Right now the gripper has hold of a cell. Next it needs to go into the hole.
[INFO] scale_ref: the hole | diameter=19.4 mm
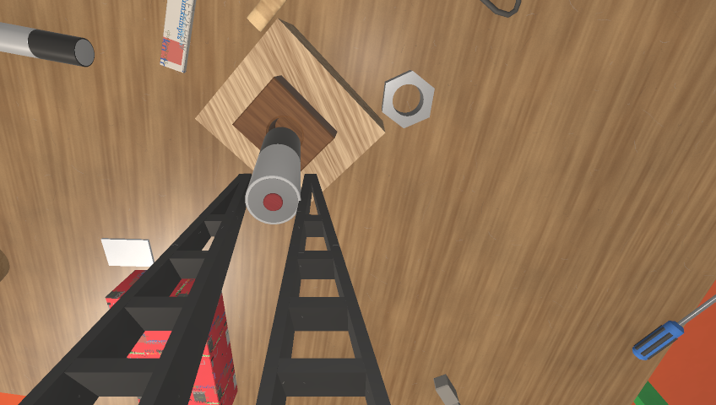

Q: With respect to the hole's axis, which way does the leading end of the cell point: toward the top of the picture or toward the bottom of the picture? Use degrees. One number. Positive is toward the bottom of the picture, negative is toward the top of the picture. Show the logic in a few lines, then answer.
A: Leading end at (282, 144)
50 mm back along its center line: (276, 183)
If it were straight, that would be at (250, 176)
The difference has a component of 8.3 px toward the bottom of the picture
At about 2.57 px/mm, that's 8.3 / 2.57 = 3.2 mm
Its back end leans asin(3.2 / 50) = 4° that way, so its leading end points toward the top of the picture
Answer: -4
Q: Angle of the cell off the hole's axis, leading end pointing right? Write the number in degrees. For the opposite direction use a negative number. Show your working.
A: Leading end at (282, 144)
50 mm back along its center line: (276, 183)
If it were straight, that would be at (250, 176)
The difference has a component of 23.5 px right
At about 2.67 px/mm, that's 23.5 / 2.67 = 8.8 mm
Its back end leans asin(8.8 / 50) = 10° that way, so its leading end points left
Answer: -10
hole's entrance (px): (284, 134)
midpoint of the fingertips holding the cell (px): (278, 177)
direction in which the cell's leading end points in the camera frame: [-0.15, -0.44, 0.89]
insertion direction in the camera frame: [0.03, -0.38, 0.92]
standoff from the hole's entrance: 23.4 mm
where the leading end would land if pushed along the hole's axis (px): (291, 135)
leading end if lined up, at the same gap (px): (274, 144)
